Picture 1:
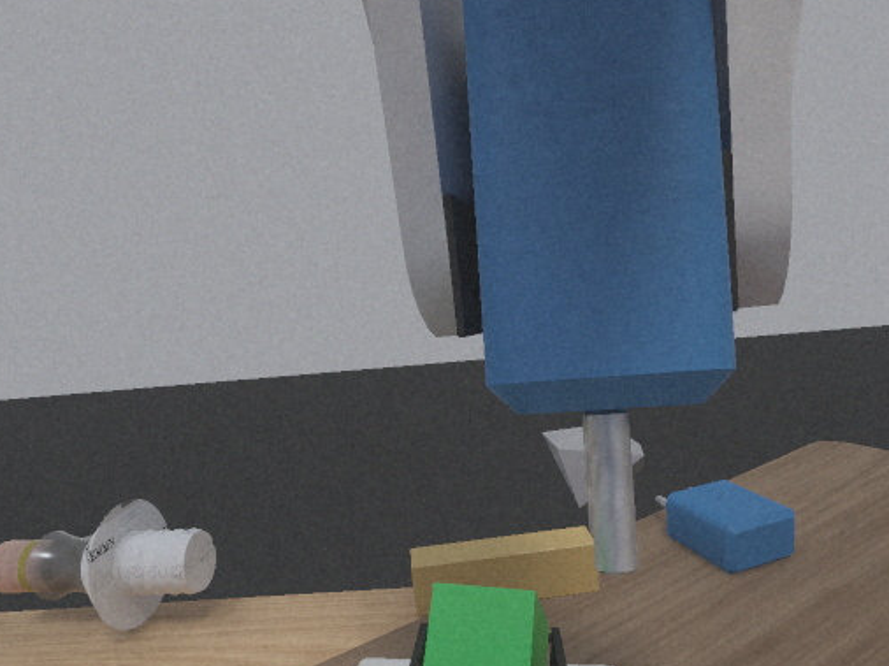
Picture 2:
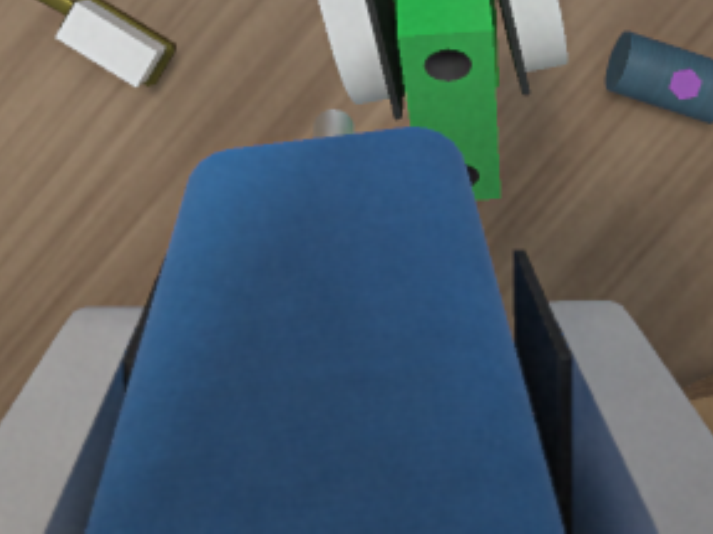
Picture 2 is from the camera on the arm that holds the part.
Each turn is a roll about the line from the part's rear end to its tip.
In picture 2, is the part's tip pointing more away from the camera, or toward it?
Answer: away

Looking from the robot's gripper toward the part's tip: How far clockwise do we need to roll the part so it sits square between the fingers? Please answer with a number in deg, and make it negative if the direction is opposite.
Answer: 7

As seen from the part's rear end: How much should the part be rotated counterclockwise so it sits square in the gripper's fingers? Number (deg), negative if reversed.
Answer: -7
